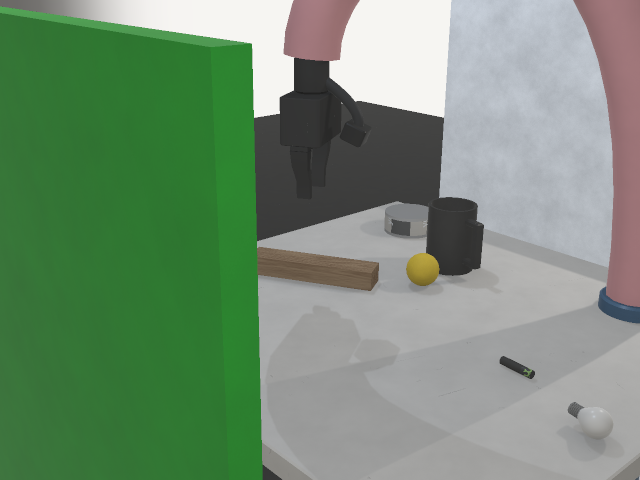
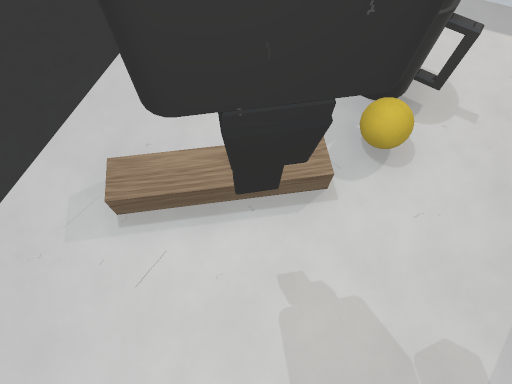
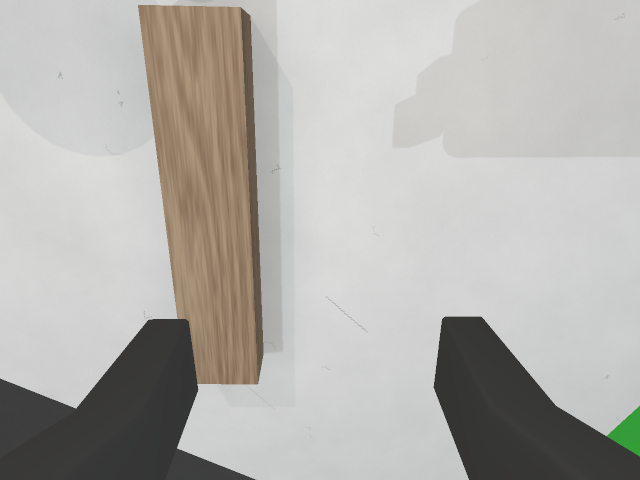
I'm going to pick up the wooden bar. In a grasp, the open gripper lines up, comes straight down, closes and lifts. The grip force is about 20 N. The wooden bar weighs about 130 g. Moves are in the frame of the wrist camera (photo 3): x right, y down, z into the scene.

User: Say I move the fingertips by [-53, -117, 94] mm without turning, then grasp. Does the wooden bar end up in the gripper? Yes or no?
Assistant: Yes

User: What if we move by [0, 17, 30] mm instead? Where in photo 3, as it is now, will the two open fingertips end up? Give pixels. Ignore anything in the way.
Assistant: [226, 388] and [407, 386]

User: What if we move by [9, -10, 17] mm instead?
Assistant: [249, 297] and [453, 295]

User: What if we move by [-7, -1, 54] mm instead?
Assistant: [222, 309] and [372, 308]

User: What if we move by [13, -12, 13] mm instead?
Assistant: [264, 293] and [477, 291]

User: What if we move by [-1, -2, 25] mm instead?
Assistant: [219, 322] and [408, 321]

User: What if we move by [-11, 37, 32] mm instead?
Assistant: [189, 455] and [368, 452]
